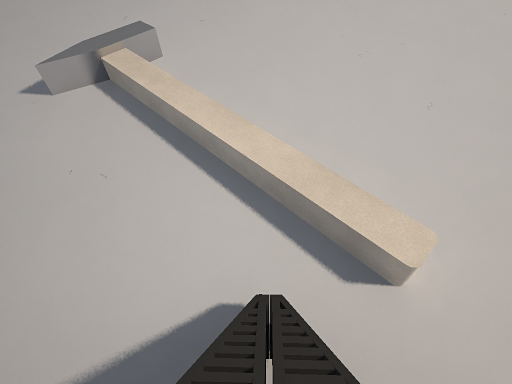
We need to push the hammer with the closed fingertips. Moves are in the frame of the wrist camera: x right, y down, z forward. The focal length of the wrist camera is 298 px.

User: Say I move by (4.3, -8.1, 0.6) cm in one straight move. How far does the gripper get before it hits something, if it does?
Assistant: All the way
